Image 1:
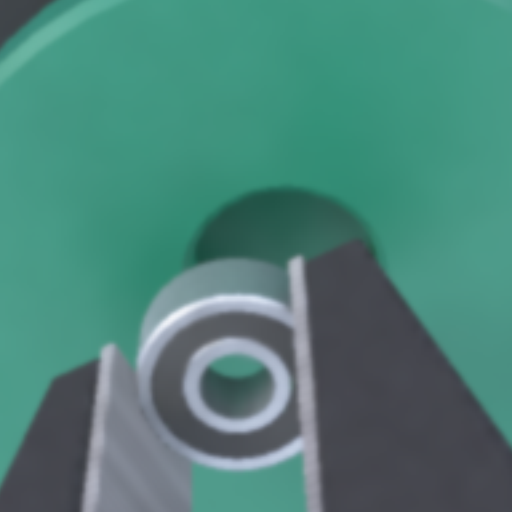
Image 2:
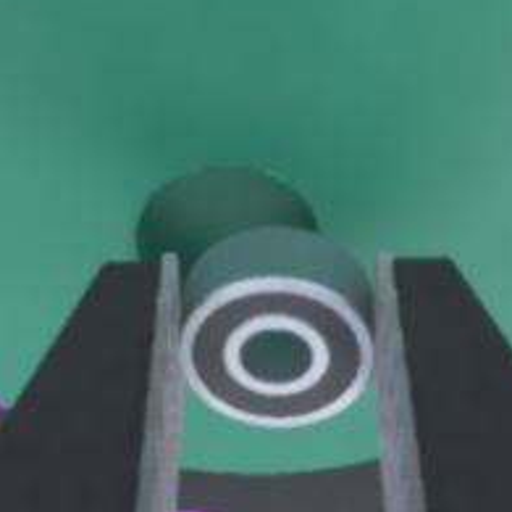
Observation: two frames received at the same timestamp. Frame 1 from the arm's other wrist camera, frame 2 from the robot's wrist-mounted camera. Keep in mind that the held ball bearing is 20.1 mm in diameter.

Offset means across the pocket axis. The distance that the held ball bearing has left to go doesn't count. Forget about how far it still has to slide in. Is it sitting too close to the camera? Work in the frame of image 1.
No
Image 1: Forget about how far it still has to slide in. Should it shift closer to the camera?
Yes
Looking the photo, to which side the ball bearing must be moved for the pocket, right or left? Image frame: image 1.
Right
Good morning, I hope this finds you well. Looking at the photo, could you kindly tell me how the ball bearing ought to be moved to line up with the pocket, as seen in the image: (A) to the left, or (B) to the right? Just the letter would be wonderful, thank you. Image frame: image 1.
B
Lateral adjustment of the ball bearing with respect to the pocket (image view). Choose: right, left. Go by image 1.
Right
